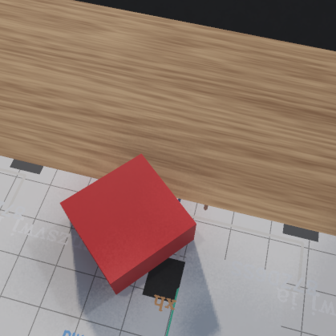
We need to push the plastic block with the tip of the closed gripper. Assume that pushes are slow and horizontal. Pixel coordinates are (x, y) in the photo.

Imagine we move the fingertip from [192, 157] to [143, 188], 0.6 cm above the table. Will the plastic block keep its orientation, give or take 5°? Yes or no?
No
